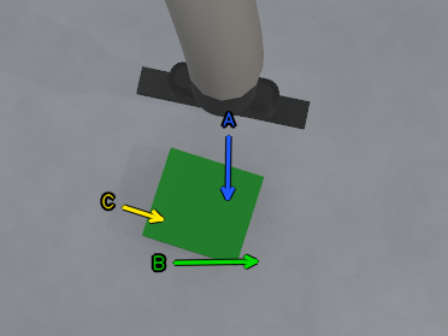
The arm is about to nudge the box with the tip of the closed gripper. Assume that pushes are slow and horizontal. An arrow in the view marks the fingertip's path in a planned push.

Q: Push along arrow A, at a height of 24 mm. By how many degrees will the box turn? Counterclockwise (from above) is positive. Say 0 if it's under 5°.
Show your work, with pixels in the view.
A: The push goes from [228, 137] to [227, 198].
In the view, it goes mostly down.
The center of mass is at [203, 207].
The push's line passes right of the center of mass.
Pushing down, right of the center of mass, turns it clockwise.
Answer: -12
